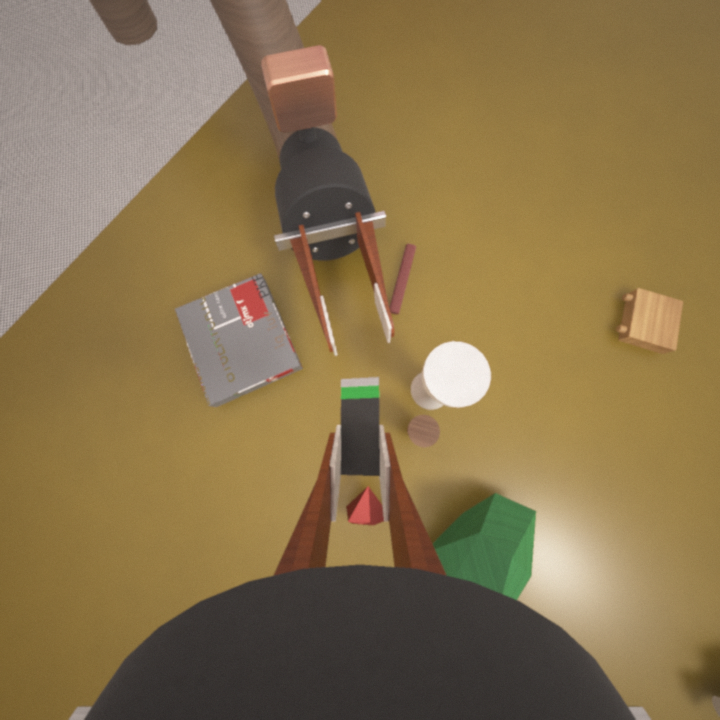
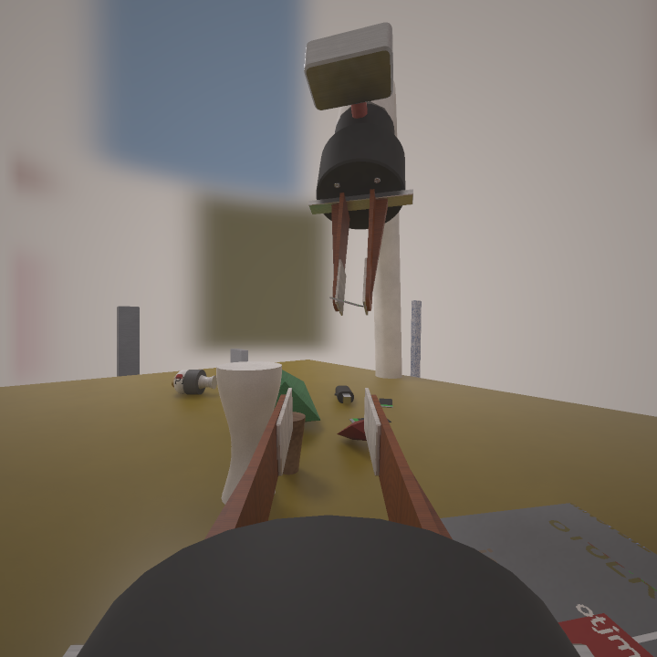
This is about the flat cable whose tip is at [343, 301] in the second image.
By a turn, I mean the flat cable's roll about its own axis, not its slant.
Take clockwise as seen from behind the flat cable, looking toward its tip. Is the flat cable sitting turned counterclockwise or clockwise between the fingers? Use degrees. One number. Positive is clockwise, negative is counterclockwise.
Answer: -16.9
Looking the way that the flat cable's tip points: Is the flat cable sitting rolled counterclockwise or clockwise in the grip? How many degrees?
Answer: 16.9° counterclockwise
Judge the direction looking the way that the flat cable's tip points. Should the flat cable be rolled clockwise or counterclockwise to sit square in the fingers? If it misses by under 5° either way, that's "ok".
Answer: clockwise
